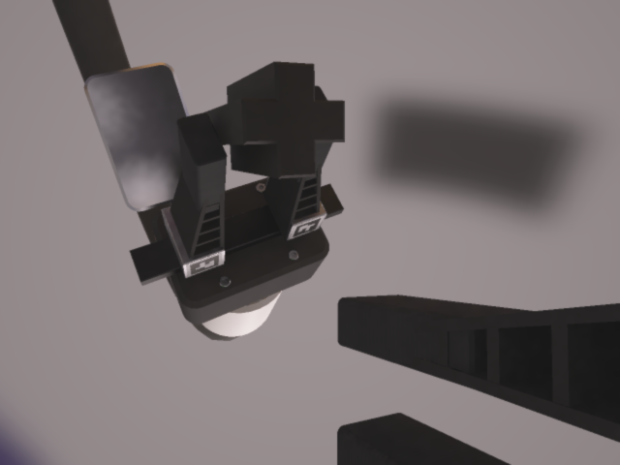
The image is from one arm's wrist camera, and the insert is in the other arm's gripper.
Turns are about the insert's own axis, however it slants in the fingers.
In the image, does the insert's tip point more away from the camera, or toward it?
Toward
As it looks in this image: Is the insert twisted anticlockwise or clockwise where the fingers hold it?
Clockwise
